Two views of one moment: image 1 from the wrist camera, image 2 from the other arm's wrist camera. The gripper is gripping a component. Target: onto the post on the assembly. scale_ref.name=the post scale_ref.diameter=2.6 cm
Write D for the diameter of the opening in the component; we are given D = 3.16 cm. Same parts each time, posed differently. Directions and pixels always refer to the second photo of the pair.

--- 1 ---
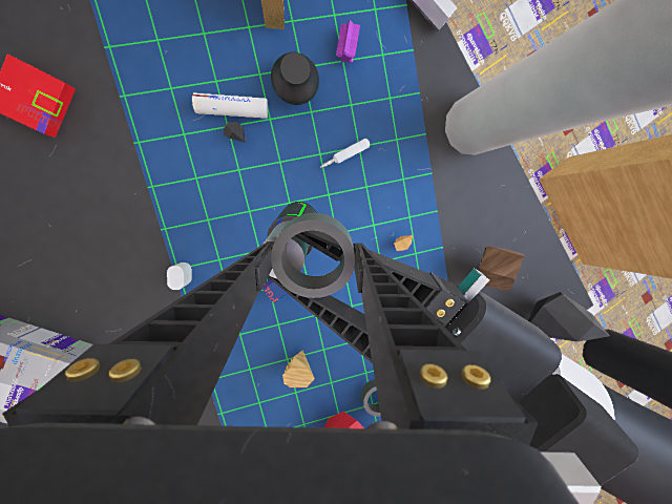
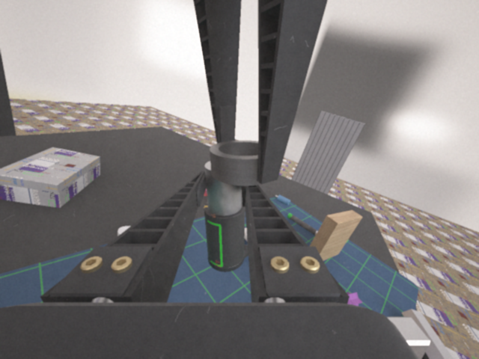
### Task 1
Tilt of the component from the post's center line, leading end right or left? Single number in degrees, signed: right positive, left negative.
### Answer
0

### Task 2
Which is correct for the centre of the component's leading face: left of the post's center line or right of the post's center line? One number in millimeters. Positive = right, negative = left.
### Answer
14
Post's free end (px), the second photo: (223, 164)
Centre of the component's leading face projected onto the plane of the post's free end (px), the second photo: (244, 171)
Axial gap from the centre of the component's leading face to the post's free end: 0 mm

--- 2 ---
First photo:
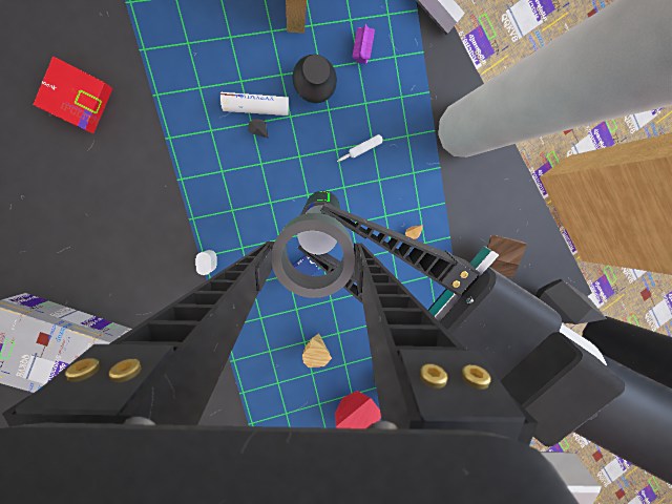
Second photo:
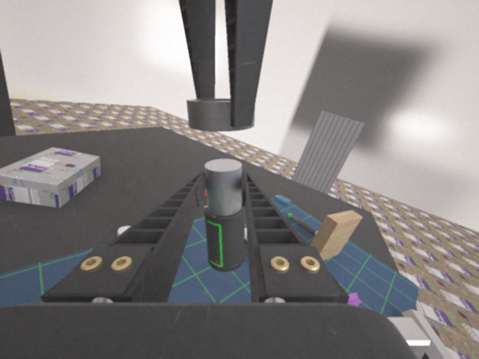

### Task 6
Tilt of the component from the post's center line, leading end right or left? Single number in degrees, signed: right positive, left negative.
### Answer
0

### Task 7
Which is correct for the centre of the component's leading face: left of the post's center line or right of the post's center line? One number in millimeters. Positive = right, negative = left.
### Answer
0
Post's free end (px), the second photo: (223, 164)
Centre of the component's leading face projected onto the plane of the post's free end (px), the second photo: (223, 164)
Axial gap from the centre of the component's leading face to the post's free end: 27 mm
